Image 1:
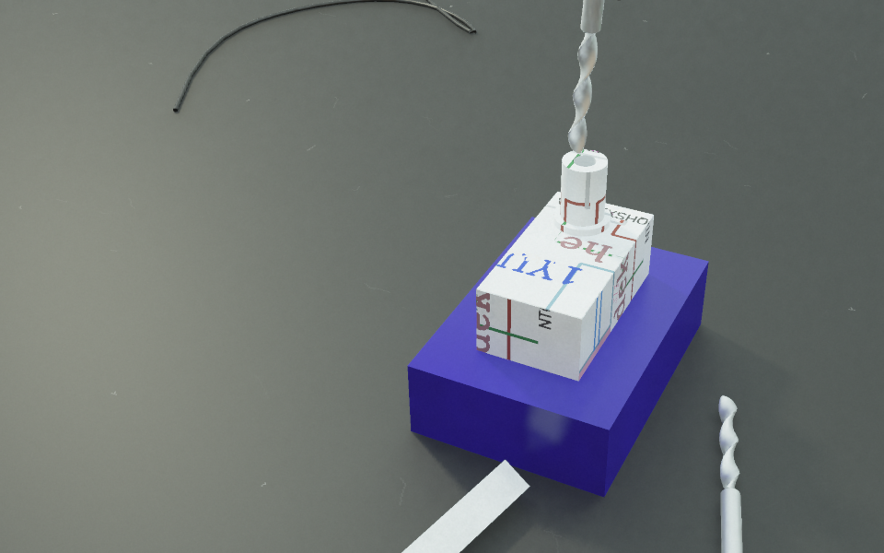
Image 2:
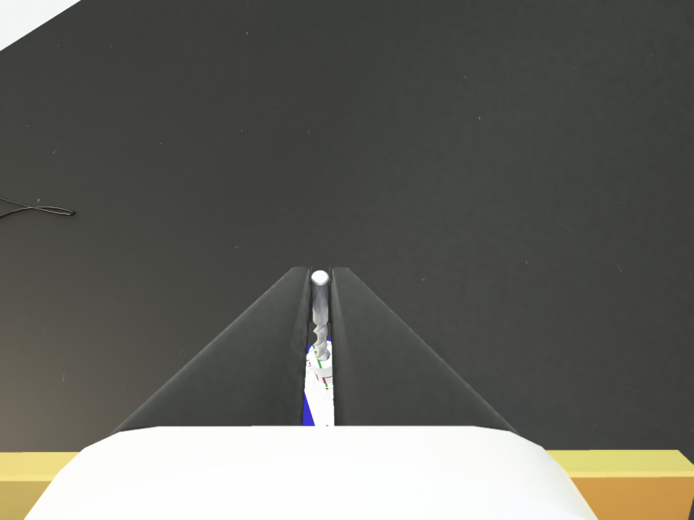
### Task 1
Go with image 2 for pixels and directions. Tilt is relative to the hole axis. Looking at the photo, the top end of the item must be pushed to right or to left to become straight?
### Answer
left
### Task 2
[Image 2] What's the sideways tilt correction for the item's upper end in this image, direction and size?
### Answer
Left, 6°
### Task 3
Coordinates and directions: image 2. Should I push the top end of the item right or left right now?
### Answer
Left
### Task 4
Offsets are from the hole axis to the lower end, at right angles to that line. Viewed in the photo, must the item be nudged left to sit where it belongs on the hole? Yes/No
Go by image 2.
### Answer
No
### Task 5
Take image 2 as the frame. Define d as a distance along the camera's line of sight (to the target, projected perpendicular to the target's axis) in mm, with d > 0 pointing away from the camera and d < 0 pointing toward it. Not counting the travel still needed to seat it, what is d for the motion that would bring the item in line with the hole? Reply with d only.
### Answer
4
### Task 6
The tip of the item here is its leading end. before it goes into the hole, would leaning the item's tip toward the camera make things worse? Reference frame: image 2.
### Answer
no
